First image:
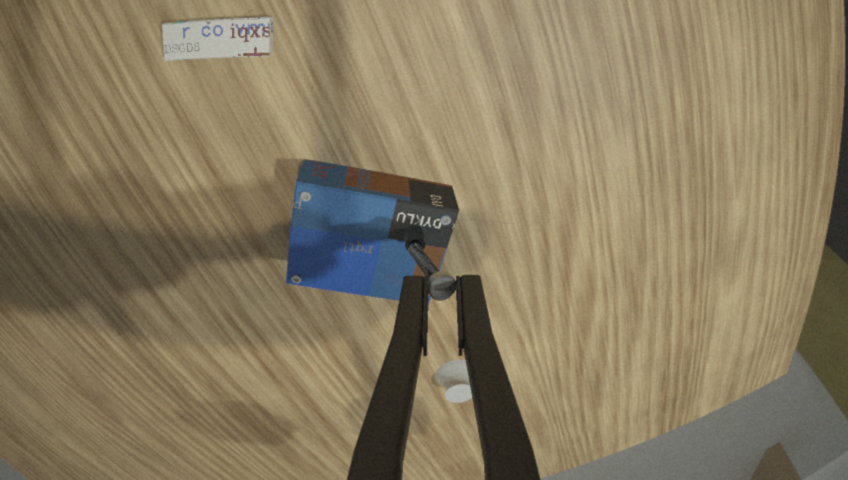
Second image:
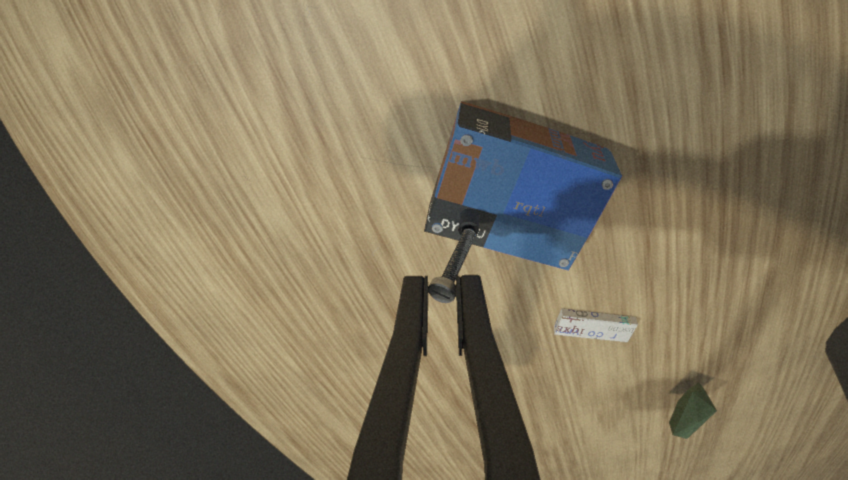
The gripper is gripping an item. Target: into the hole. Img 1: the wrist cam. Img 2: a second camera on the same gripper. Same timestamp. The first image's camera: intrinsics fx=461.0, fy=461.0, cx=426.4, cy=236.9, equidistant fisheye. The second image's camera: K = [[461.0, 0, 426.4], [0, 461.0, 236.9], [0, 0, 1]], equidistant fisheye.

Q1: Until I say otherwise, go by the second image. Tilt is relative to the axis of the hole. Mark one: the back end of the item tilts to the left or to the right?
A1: left
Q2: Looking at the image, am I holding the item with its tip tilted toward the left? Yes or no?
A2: No
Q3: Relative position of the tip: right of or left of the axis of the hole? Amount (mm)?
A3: 1 mm right
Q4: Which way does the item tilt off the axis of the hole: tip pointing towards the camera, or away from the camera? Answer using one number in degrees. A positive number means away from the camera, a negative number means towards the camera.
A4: -7
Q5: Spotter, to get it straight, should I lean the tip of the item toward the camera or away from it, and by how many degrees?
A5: Away from the camera, 7°
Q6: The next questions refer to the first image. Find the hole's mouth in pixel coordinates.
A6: (415, 245)
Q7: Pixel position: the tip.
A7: (414, 248)
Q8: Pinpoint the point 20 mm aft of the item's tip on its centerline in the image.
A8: (429, 269)
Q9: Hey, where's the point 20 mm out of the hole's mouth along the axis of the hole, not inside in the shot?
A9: (418, 272)
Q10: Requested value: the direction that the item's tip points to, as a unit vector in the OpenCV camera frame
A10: [-0.34, -0.41, 0.85]
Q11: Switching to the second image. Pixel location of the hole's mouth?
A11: (468, 230)
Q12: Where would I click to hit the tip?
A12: (469, 233)
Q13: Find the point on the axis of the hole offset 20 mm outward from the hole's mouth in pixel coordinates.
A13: (466, 259)
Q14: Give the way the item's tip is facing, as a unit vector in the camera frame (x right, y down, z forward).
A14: [0.37, -0.66, 0.65]
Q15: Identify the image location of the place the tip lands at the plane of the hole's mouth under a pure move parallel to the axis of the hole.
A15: (469, 230)
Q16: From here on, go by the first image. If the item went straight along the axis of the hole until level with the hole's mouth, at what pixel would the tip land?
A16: (413, 245)
